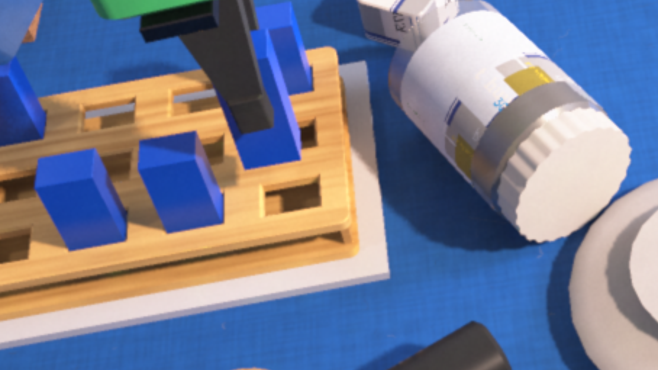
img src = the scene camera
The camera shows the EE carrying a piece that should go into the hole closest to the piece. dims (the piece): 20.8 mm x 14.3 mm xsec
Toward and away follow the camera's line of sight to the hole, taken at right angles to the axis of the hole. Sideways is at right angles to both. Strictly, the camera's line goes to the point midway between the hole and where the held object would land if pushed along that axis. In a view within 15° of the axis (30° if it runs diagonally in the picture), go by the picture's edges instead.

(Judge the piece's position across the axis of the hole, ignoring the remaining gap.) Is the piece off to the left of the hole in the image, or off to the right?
It's off to the left.

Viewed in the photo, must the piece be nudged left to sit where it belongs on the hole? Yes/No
No

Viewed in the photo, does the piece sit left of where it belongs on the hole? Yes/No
Yes
